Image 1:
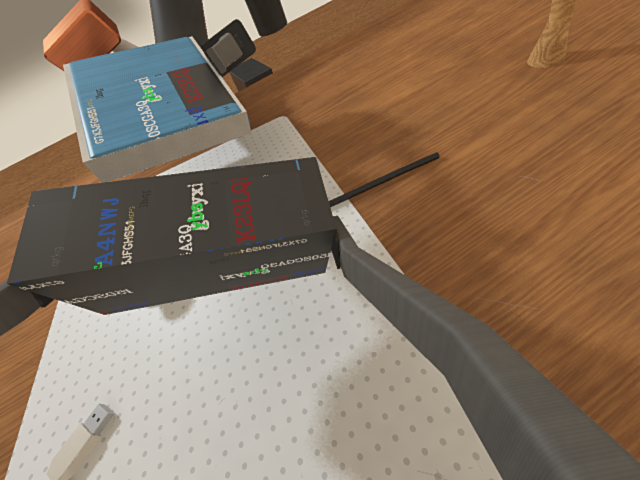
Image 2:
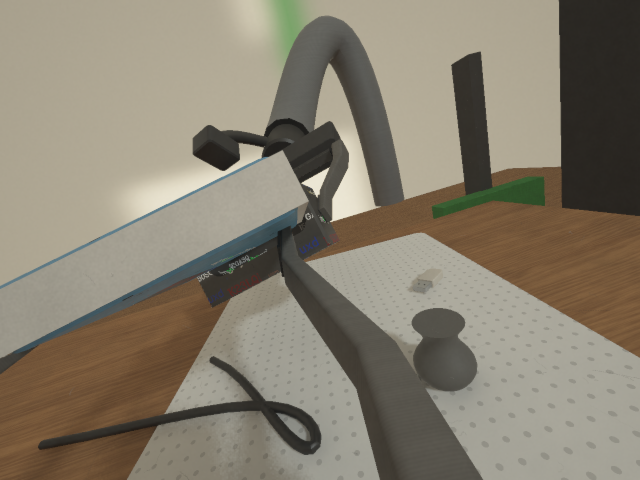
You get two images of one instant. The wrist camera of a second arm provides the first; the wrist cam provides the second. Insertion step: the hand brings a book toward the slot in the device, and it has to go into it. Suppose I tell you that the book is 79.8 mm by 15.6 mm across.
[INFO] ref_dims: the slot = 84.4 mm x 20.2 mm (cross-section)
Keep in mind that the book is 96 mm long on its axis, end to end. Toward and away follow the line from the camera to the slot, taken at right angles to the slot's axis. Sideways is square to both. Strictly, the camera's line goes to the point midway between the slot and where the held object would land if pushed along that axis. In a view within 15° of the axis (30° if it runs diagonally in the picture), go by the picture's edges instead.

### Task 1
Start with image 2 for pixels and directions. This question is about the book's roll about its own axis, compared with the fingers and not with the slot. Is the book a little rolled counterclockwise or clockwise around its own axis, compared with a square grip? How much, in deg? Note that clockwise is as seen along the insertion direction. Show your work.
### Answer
Across its leading end, its midline runs from (229, 232) to (240, 253)
Square in the fingers, that would run from (233, 231) to (236, 254)
So it's rolled about 20° counterclockwise
Final answer: counterclockwise, 20°

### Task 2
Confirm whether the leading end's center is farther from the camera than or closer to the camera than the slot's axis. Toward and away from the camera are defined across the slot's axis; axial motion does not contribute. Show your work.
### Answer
Image 2: leading end at (234, 242), slot at (253, 242)
Image 1: leading end at (178, 145), slot at (193, 200)
Let g be the gap along the axis, d the offset away from image 2's camera, and s the offset downward in image 2
s ≈ -1.6 mm
In image 2 it looks 10.5 mm out along the axis: 0.45 g + 0.89 d + 0.01 s = 10.5
In image 1 it looks 27.4 mm out along the axis: 0.81 g + 0.35 d - 0.47 s = 27.4
Solving: g = 35.6 mm, d = -6.2 mm
Final answer: closer

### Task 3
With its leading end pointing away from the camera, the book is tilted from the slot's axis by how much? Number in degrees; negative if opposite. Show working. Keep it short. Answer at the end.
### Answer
Leading end at (234, 242)
50 mm back along its center line: (206, 245)
If it were straight, that would be at (169, 252)
The difference has a component of 33.7 px closer to the camera
At about 2.15 px/mm, that's 33.7 / 2.15 = 15.7 mm
Its back end leans asin(15.7 / 50) = 18° that way, so its leading end points farther from the camera
Final answer: 18

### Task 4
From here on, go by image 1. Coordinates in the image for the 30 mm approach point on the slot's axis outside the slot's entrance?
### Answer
(191, 151)

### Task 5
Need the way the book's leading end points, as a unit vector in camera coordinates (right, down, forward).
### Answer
[0.50, 0.74, -0.44]

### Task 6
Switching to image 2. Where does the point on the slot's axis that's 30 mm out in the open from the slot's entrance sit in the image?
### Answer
(230, 246)

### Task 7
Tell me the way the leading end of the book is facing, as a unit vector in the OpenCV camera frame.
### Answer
[-0.08, -0.02, 1.00]

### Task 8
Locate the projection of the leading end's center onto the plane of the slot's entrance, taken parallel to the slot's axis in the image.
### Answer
(261, 238)

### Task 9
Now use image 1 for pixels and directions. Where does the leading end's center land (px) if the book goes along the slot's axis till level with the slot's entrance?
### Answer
(178, 203)

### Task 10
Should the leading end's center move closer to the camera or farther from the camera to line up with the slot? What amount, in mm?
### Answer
closer, 2.8 mm
